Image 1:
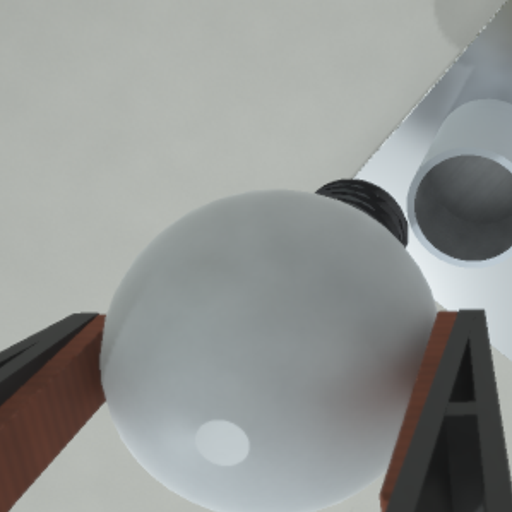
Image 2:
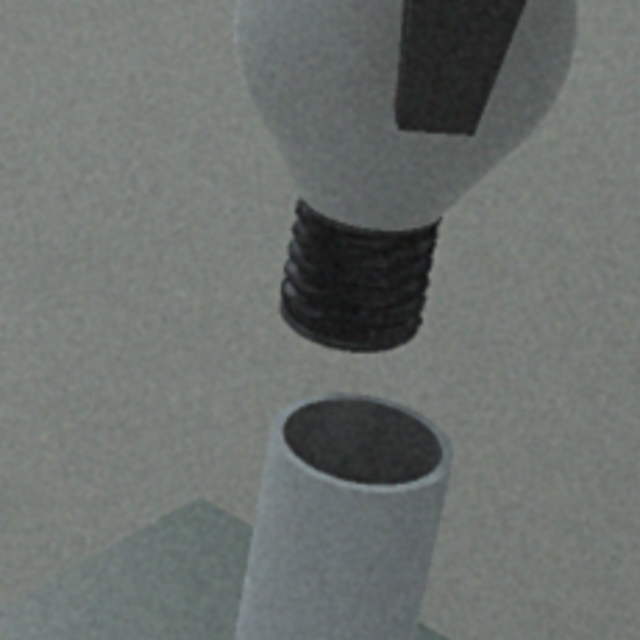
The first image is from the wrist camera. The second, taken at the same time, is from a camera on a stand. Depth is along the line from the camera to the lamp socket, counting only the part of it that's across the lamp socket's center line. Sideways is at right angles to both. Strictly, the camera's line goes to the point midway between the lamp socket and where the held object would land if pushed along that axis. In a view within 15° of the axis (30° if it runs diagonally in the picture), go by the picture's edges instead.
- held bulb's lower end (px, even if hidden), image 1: [355, 227]
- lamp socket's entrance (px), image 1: [470, 209]
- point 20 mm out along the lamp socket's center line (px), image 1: [454, 259]
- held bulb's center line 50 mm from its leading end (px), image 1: [246, 403]
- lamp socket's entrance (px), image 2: [362, 441]
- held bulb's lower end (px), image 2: [348, 319]
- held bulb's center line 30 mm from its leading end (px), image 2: [390, 94]
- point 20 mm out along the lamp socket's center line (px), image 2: [391, 292]
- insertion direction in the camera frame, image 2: [-0.02, 0.85, 0.53]
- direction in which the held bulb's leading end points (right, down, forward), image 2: [-0.02, 0.85, 0.53]
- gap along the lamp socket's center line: 6.0 mm
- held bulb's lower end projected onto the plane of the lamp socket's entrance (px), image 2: [340, 361]
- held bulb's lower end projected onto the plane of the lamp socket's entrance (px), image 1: [363, 214]
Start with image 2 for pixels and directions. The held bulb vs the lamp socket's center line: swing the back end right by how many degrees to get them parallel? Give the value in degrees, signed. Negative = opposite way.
0
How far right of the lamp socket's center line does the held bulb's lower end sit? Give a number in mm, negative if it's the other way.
-4.2
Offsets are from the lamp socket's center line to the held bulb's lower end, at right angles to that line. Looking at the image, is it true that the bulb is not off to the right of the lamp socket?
Yes
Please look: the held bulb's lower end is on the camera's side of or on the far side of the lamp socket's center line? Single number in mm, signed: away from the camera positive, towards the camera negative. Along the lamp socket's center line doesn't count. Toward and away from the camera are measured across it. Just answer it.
+16.7
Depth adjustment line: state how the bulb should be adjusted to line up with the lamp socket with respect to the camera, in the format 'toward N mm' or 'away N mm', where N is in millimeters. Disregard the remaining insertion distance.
toward 16.7 mm
